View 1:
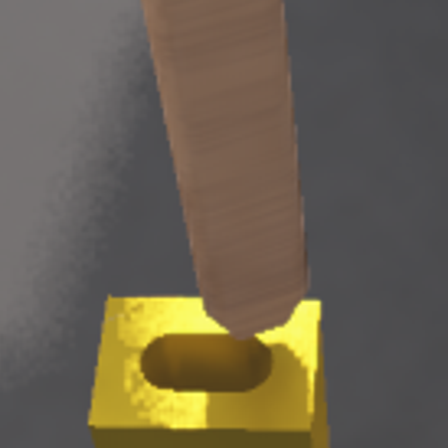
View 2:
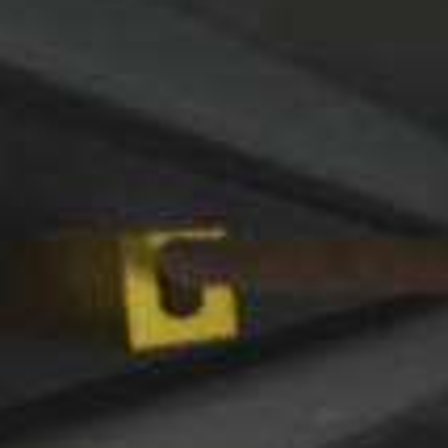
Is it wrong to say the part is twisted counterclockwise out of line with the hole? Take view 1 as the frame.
No
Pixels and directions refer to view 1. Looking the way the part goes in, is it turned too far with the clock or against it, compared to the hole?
Against it
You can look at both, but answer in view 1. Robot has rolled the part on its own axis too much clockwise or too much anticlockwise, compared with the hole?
anticlockwise
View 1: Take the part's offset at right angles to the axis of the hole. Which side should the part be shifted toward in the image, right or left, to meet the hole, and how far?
Left, 4 mm
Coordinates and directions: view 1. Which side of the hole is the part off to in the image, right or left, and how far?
Right, 4 mm
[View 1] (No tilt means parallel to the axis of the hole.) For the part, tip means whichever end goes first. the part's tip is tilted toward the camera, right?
no
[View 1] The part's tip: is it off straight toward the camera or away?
Away, by 3°.
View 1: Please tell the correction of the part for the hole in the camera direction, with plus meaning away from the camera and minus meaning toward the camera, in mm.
-1 mm
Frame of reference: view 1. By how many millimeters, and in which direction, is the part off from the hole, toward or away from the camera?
1 mm away from the camera
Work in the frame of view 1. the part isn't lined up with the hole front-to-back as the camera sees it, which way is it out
back, away from the camera
